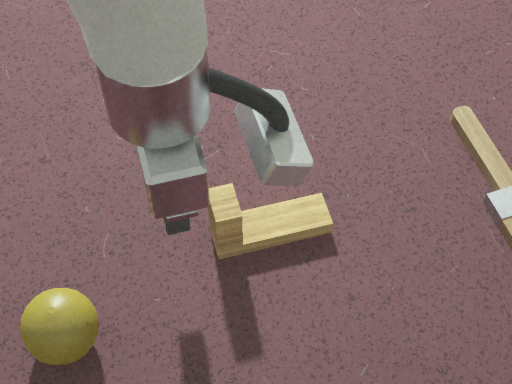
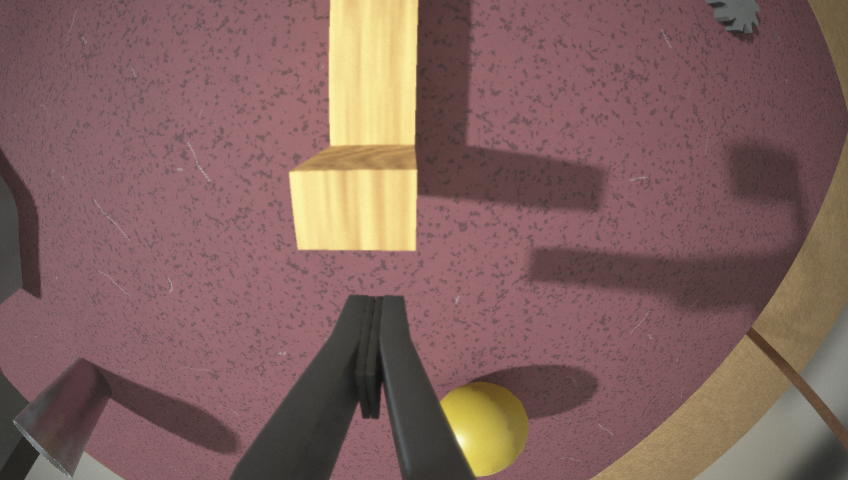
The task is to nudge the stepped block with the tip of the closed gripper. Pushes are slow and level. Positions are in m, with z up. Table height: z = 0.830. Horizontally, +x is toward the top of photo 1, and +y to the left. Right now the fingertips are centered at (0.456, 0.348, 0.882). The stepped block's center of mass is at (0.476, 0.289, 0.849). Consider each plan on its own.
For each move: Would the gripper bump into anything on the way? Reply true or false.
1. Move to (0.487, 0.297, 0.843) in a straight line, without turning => true
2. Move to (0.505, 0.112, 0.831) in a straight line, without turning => true
